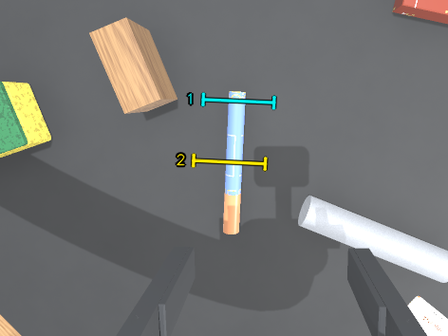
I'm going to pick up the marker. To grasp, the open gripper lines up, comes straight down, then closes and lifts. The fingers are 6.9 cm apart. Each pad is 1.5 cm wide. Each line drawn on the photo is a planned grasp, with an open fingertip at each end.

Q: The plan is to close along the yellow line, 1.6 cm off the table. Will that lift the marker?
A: No
